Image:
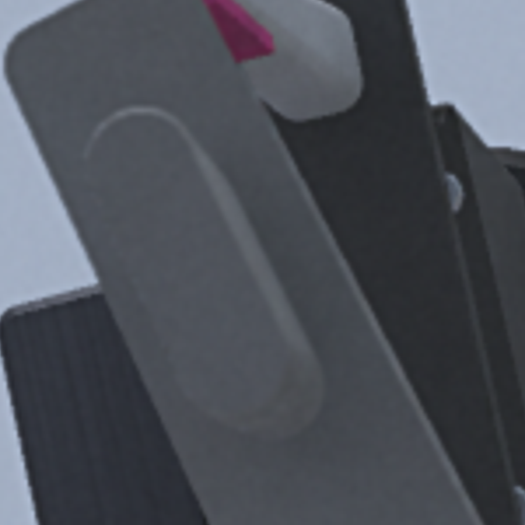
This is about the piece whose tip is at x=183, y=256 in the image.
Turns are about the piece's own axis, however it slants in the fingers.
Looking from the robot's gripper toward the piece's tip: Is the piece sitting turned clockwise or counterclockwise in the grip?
Clockwise

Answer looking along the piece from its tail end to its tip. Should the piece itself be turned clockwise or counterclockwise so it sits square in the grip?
Counterclockwise

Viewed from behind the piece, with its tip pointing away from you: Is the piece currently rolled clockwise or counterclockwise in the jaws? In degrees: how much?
Clockwise, 16°

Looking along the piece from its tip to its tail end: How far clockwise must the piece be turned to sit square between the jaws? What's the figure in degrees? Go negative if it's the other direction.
16
